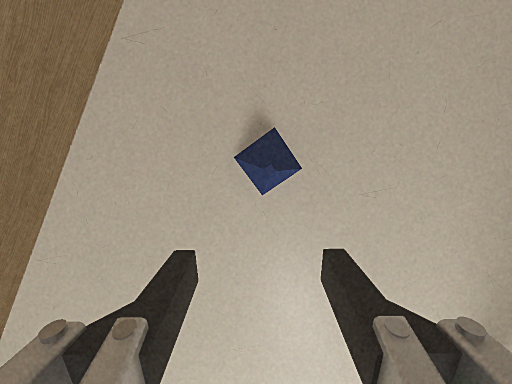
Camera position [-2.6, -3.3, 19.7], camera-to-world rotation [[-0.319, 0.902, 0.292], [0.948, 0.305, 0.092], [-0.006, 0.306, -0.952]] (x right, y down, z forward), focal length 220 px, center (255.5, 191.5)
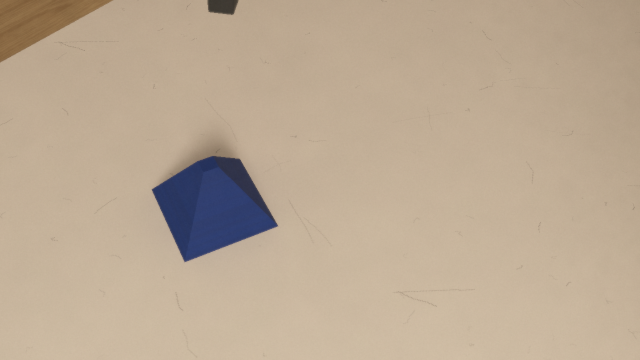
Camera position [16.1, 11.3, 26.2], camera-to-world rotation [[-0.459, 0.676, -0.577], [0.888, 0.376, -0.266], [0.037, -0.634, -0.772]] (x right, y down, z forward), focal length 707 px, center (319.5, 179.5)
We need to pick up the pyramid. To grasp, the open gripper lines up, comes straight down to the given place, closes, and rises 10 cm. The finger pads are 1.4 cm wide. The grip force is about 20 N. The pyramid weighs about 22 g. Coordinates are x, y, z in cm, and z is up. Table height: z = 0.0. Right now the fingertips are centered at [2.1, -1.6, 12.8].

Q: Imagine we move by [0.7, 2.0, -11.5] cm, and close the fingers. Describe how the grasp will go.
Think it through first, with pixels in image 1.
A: Open fingertips: [250, 197] and [302, 196]
Their height above the table: 1.4 cm
Way in: clear.
Between the pads: nothing. They close 0.2 cm to the side of it.
Answer: The fingers miss it, and close on air.

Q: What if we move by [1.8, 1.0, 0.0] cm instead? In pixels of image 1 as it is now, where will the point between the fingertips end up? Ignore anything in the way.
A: [268, 308]

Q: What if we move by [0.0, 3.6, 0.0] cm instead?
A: [348, 291]

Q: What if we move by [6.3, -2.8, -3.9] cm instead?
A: [182, 296]

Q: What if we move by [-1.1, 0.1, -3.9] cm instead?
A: [266, 202]

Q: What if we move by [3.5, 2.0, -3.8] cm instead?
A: [271, 281]

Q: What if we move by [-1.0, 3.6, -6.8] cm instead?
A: [313, 204]

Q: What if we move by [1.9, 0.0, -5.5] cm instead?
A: [248, 235]
